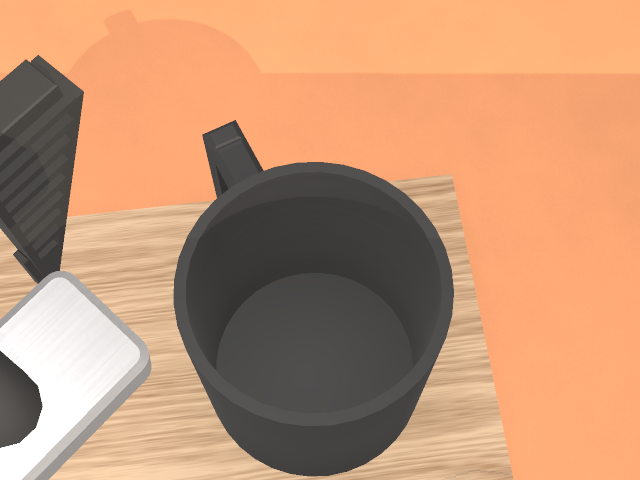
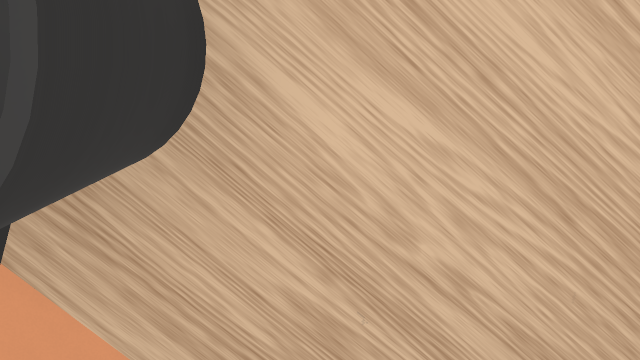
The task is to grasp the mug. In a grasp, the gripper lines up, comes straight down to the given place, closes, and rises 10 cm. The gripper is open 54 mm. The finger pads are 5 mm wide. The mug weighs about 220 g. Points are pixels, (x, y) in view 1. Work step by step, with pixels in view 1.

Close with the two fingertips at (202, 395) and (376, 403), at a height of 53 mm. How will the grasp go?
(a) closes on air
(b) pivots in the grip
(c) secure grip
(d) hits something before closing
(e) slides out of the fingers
Way in: a finger hits the mug at (395, 382).
Answer: d
